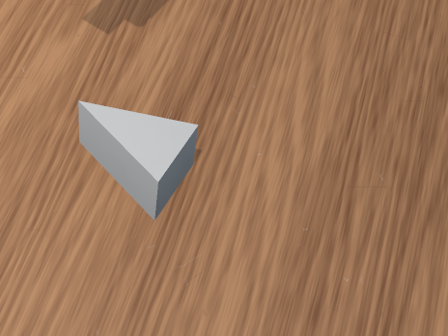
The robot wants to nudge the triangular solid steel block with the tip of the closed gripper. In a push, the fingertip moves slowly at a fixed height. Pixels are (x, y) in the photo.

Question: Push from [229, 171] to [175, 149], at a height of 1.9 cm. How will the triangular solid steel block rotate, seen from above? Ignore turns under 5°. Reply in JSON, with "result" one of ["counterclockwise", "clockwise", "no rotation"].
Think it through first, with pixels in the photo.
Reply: In the photo, it goes mostly left.
The center of mass is at [143, 155].
The push's line passes above the center of mass.
Pushing left, above the center of mass, turns it counterclockwise.
Answer: {"result": "counterclockwise"}
